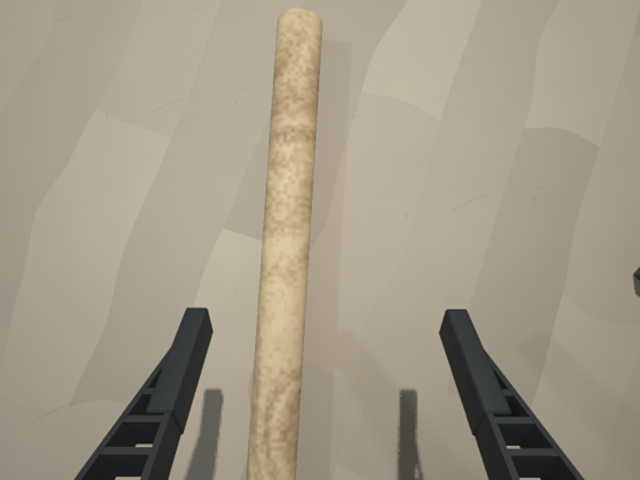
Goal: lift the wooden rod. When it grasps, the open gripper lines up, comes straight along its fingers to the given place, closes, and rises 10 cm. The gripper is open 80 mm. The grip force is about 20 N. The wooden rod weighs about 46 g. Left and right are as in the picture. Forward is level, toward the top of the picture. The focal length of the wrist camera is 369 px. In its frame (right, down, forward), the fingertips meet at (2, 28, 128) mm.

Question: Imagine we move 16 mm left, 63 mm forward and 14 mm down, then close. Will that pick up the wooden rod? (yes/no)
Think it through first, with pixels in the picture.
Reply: Open fingertips: (183, 152) and (385, 154)
Their height above the table: 36 mm
Way in: clear.
Between the pads: nothing. They close 15 mm short of it.
Answer: no

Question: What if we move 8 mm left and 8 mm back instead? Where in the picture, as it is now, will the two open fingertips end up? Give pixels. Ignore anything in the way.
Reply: (186, 342) and (417, 343)

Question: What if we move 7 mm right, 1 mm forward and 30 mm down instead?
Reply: (247, 307) and (434, 308)

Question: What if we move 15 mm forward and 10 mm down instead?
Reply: (219, 275) and (431, 277)
